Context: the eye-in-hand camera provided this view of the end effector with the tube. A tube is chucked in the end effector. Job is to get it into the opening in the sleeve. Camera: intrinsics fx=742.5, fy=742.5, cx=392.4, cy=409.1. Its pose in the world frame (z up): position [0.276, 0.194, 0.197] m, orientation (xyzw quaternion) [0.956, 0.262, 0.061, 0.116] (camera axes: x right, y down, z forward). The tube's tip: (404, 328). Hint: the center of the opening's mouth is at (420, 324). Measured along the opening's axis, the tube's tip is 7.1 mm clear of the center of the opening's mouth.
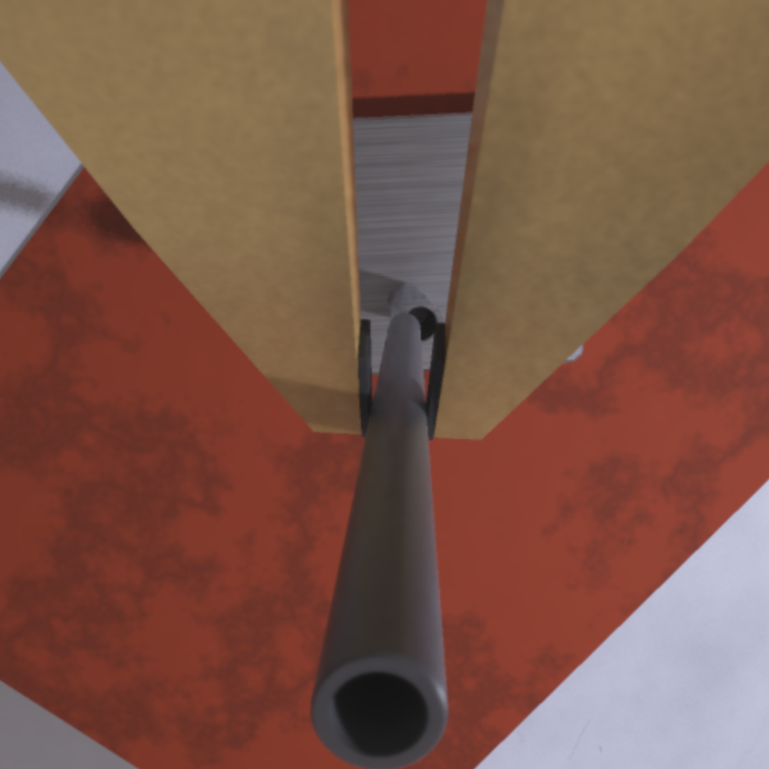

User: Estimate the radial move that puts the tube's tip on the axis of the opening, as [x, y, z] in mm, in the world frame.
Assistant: [3.8, 2.4, 0.0]
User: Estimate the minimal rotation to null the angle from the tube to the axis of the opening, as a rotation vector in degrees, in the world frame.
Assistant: [-3, 4, 0]
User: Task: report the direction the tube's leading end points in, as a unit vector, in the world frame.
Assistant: [0.07, 0.04, -1.00]
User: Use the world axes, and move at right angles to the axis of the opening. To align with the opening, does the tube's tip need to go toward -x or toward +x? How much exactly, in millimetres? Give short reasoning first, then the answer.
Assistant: Move to the right ≈ 4.5 mm, along [0.86, 0.52, 0.00]
Move toward the bottom of the picture ≈ -0.1 mm, along [0.52, -0.86, 0.00]
x: 4.5 × 0.86 + -0.1 × 0.52 = 3.8 mm
So: 3.8 mm +x
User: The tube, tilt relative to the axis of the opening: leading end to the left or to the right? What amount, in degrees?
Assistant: 5 deg right
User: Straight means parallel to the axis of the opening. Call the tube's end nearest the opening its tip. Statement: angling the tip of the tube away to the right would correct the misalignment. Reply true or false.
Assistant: false
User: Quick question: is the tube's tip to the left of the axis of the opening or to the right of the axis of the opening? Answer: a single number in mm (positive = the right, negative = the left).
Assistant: -4.5
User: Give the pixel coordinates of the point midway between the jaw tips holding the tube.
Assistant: (398, 421)
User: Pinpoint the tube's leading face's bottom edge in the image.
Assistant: (404, 344)
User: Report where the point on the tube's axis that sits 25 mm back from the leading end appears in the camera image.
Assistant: (402, 347)
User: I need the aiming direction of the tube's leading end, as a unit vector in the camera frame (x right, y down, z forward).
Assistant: [0.02, -0.26, 0.97]
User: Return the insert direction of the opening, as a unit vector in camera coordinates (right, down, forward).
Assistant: [-0.06, -0.25, 0.97]
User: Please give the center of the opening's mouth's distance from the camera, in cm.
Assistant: 18.3 cm
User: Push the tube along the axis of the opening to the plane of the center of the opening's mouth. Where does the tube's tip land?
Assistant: (402, 324)
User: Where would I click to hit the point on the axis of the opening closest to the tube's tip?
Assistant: (423, 328)
